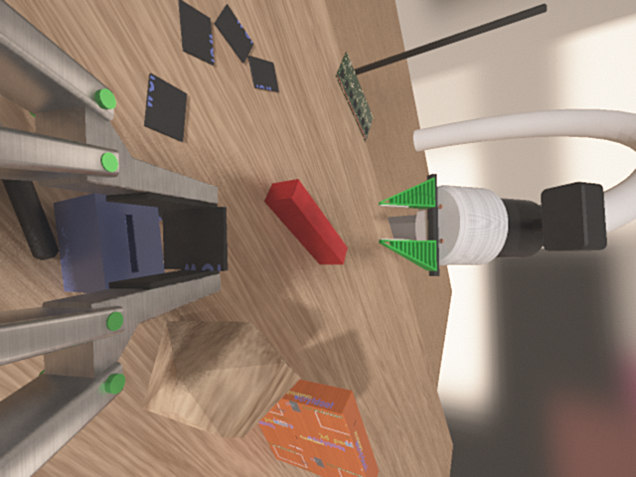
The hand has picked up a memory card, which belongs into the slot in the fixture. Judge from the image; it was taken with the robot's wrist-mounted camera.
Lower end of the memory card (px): (164, 240)
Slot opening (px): (132, 243)
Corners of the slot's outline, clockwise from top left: (125, 214), (132, 214), (138, 271), (132, 272)
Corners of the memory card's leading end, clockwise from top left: (162, 210), (166, 211), (167, 268), (163, 269)
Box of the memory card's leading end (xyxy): [162, 210, 167, 269]
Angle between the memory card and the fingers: 78°
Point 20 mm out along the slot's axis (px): (160, 241)
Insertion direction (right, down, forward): [-0.85, 0.05, 0.52]
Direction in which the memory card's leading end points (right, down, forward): [-0.91, 0.02, 0.42]
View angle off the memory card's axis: 40°

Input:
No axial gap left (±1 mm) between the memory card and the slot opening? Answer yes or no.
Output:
No
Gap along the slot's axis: 14.5 mm
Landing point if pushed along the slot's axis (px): (144, 241)
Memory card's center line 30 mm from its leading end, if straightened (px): (214, 236)

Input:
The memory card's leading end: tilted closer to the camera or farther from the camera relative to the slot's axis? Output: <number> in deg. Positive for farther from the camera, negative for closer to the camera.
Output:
-6

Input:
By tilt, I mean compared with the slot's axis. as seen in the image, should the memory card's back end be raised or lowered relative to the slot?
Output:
it should be raised.

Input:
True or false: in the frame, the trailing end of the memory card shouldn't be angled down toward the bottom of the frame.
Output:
True

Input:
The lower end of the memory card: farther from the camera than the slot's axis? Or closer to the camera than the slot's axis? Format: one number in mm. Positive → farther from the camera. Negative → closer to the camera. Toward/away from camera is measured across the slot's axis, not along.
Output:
5.6

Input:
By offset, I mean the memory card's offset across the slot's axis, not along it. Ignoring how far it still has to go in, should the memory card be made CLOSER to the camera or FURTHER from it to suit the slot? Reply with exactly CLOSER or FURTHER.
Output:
CLOSER

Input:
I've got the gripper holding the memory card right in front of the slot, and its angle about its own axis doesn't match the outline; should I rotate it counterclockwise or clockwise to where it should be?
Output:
Rotate it 4° counterclockwise.
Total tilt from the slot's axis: 7°
